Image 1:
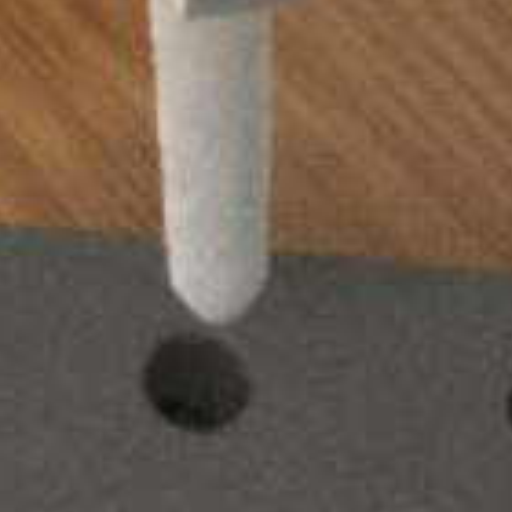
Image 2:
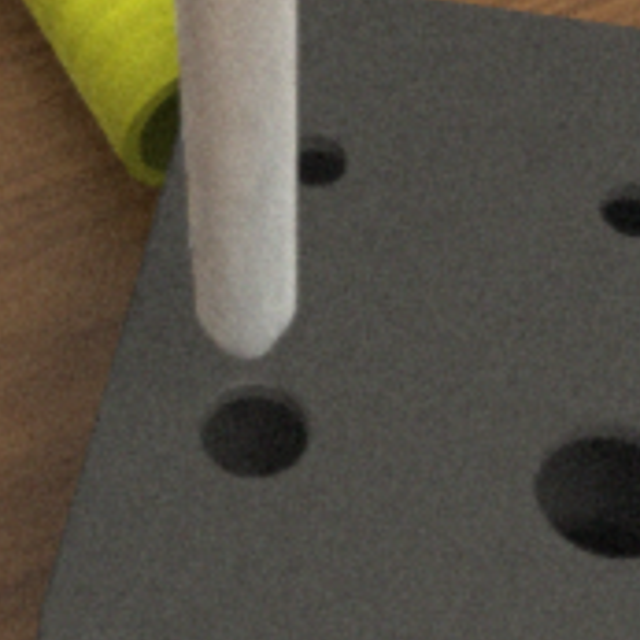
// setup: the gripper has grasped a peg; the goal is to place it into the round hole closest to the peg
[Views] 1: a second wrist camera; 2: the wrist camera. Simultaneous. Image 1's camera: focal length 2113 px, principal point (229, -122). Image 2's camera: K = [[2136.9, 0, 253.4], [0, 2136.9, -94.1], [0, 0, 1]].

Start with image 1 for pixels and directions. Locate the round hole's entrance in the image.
(198, 379)

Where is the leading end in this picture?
(219, 295)

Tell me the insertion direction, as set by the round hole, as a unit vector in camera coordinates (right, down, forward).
[-0.14, 0.62, 0.77]

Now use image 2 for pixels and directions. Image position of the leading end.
(245, 329)

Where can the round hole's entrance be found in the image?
(254, 427)

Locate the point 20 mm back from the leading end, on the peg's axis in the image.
(241, 198)

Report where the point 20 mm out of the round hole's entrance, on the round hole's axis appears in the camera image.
(257, 279)

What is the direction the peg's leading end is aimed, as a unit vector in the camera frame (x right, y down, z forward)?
[0.01, 0.63, 0.78]

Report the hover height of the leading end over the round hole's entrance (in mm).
13.5

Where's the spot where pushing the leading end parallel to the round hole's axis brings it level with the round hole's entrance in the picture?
(244, 427)

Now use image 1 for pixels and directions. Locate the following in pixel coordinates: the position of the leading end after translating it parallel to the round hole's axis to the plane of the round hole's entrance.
(198, 369)

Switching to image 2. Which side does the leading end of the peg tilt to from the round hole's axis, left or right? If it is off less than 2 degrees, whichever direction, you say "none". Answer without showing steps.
none
